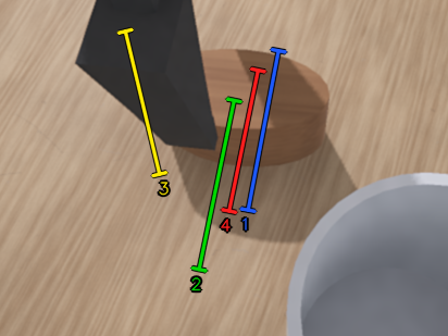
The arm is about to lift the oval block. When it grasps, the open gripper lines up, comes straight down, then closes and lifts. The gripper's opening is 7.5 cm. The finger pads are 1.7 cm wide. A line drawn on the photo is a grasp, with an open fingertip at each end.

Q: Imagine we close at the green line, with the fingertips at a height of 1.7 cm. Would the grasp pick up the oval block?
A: No
